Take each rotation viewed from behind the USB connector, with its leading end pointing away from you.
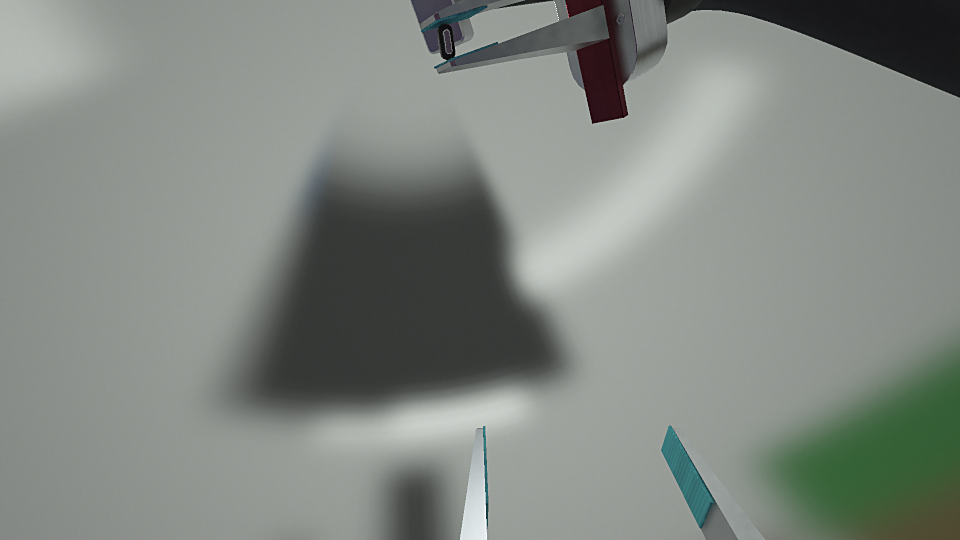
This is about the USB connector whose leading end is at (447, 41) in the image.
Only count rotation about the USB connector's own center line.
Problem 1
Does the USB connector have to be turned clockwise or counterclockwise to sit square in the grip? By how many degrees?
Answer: 12° clockwise
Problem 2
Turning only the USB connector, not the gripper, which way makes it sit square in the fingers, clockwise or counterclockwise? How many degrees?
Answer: 12° clockwise
